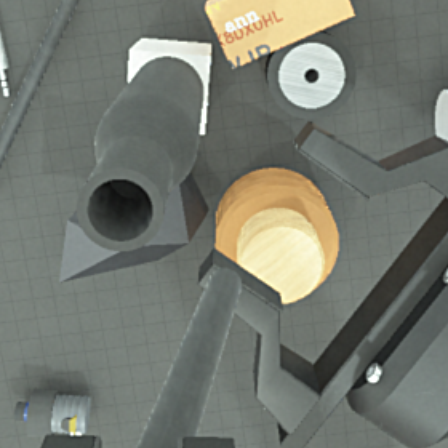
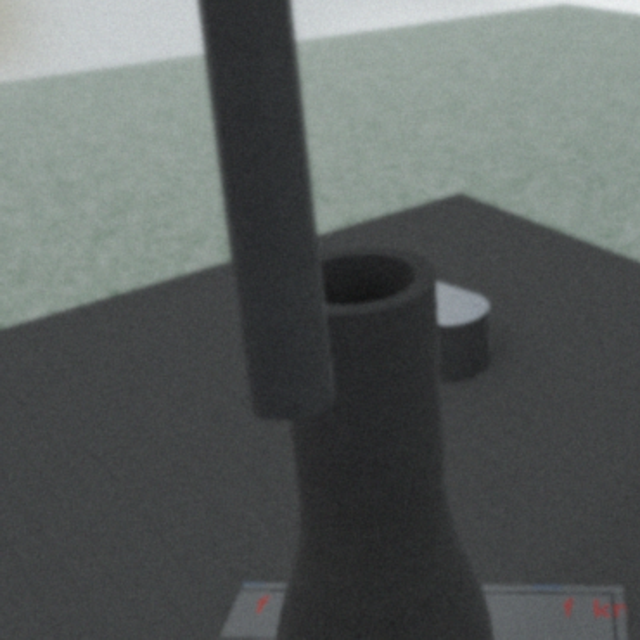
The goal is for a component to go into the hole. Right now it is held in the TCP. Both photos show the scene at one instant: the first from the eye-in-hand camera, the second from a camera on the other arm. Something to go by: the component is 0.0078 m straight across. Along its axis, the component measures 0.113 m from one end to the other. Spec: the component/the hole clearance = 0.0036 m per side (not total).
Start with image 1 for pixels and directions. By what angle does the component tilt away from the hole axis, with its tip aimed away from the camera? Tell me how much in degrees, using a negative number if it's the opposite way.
+1
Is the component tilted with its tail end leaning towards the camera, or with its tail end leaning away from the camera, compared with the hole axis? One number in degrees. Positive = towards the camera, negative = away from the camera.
+1
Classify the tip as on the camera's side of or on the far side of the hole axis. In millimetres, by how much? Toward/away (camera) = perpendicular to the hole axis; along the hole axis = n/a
far side, 13.6 mm
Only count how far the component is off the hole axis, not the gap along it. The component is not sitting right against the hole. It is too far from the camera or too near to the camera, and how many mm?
Too far from the camera, by 13.6 mm.
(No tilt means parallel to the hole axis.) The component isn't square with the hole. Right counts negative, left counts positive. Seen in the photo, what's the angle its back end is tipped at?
9°
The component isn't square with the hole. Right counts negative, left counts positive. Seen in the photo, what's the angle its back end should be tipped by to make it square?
-9°
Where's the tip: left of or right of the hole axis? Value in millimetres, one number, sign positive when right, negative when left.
+26.5
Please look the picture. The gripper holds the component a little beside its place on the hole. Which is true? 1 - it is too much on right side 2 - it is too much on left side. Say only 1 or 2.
1
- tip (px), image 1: (225, 284)
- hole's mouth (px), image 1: (120, 210)
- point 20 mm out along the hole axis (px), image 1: (106, 244)
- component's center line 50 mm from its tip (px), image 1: (180, 405)
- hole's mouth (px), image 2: (355, 278)
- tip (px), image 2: (292, 402)
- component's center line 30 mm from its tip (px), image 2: (255, 84)
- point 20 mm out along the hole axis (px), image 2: (343, 123)
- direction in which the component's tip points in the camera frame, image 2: [0.06, 0.98, 0.20]
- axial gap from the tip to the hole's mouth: 0.8 mm
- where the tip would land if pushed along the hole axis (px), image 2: (293, 410)
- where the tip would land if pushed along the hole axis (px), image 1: (225, 282)
